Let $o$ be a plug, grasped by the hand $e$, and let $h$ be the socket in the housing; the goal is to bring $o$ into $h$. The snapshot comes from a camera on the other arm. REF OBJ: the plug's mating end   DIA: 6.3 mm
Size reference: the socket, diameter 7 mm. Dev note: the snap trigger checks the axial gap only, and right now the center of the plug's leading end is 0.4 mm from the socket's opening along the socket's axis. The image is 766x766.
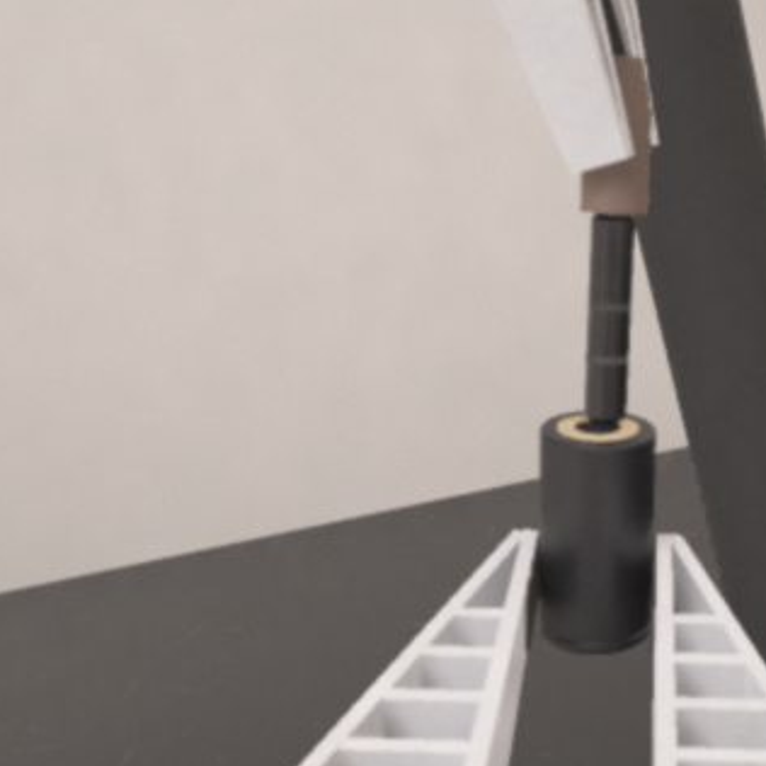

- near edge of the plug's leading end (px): (604, 424)
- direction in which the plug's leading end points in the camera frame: [-0.05, 0.96, 0.29]
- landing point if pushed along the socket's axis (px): (604, 424)
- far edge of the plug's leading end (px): (604, 418)

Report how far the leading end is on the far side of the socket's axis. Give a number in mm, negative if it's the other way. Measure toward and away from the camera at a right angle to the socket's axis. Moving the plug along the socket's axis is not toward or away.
+1.6

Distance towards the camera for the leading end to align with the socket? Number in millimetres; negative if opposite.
+1.6
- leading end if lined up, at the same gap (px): (598, 424)
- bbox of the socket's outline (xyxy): [574, 419, 621, 435]
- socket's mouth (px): (597, 427)
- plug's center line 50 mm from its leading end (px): (619, 61)

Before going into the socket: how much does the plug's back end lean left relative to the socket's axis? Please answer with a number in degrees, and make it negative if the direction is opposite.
-1

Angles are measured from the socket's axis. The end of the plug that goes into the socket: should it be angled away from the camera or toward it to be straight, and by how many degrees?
Away from the camera, 6°

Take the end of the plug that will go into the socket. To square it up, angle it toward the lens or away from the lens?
Away from the lens
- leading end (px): (604, 421)
